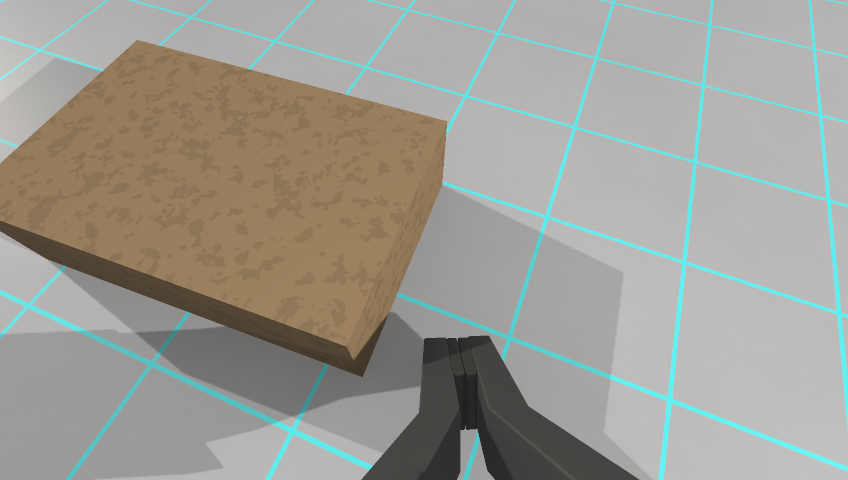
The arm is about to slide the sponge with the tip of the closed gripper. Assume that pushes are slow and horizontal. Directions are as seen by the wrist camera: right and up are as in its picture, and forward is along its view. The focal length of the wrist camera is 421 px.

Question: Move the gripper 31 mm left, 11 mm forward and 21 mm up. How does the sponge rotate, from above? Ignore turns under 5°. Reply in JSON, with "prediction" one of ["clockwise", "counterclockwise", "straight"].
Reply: {"prediction": "straight"}
